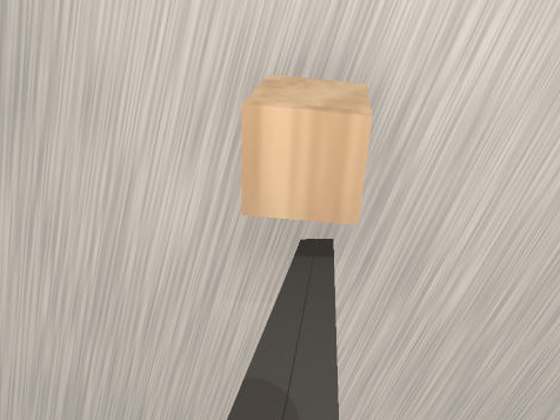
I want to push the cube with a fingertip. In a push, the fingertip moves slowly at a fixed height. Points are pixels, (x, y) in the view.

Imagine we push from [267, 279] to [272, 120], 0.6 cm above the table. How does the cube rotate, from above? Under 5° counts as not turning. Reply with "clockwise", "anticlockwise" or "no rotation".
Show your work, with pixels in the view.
In the view, it goes mostly up.
The center of mass is at [310, 143]. Projected to the push's height, it's at [312, 133].
The push's line passes left of the center of mass.
Pushing up, left of the center of mass, turns it clockwise.
Answer: clockwise
